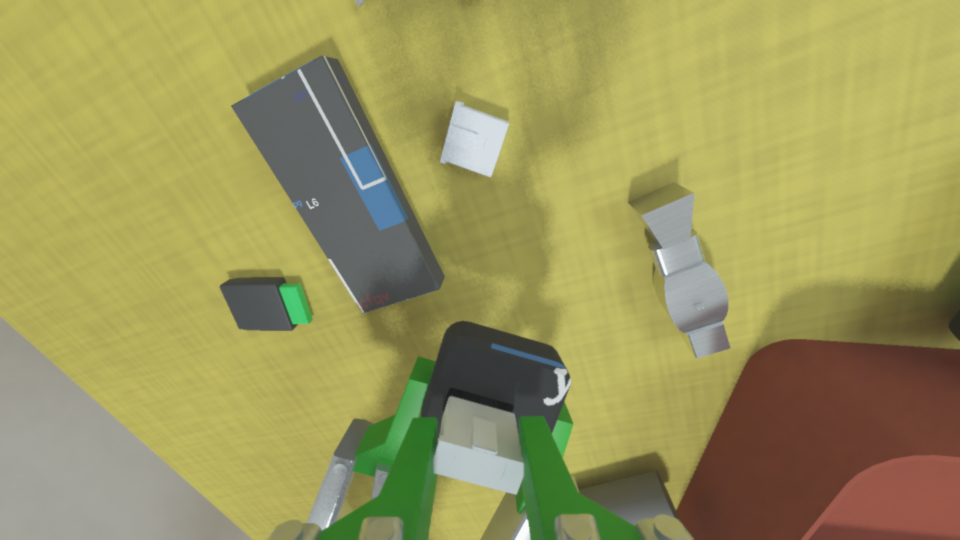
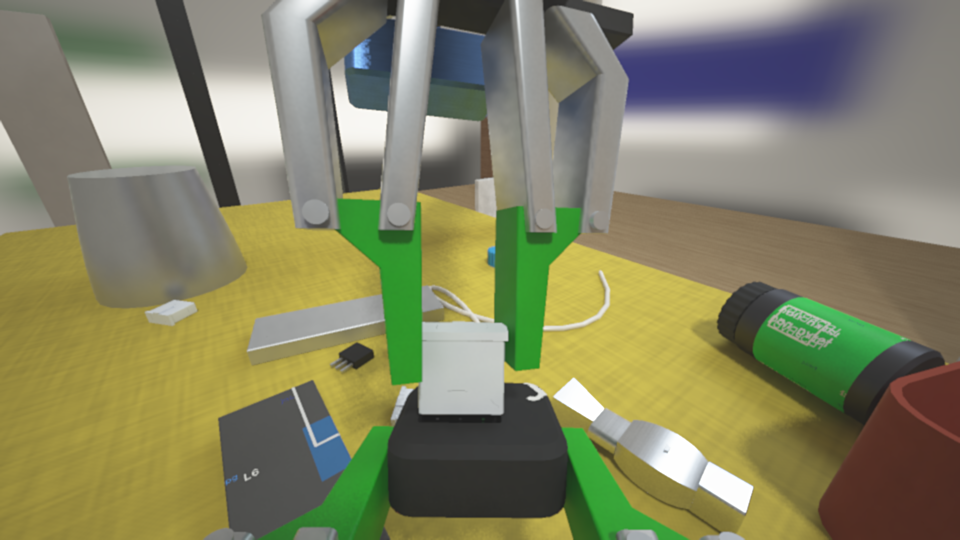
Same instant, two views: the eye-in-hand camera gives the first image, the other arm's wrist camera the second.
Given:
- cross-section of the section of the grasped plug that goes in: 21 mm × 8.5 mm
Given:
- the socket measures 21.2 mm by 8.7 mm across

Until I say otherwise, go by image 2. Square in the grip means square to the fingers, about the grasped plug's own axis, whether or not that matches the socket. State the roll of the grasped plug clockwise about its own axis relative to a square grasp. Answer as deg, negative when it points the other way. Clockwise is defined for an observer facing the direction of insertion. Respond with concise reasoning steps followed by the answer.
Across its leading end, its midline runs from (421, 406) to (502, 406)
Square in the fingers, that would run from (420, 412) to (499, 400)
So it's rolled about 17° clockwise
Answer: 17
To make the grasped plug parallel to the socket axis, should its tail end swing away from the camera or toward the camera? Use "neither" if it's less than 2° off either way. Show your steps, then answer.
If it were straight, the grasped plug would be seen about 62° from end-on
It's seen about 62° from end-on
Its tail end leans 62 - 62 = 0°
Answer: neither
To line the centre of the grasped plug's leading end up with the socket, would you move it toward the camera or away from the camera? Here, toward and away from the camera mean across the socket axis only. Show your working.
Image 2: leading end at (461, 406), socket at (460, 413)
Image 1: leading end at (478, 416), socket at (478, 408)
Let g be the gap along the axis, d the offset away from image 2's camera, and s the offset to the right in image 2
s ≈ 0.4 mm
In image 2 it looks 1.7 mm out along the axis: 0.87 g + 0.49 d = 1.7
In image 1 it looks 2.4 mm out along the axis: 0.54 g - 0.82 d + 0.2 s = 2.4
Solving: g = 2.6 mm, d = -1.1 mm
Answer: Away
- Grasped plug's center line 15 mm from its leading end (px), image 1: (478, 450)
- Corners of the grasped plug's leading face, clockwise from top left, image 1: (449, 395), (515, 413), (507, 437), (441, 419)
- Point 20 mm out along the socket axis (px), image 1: (478, 453)
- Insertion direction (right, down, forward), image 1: [0.00, -0.18, 0.98]
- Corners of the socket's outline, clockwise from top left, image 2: (422, 404), (499, 405), (501, 423), (416, 422)
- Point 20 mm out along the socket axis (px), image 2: (460, 339)
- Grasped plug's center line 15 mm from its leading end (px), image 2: (461, 350)
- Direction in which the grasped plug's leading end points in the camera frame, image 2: [-0.01, 0.99, 0.11]
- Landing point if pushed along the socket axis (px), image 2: (461, 415)
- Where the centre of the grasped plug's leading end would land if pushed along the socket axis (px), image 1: (478, 411)
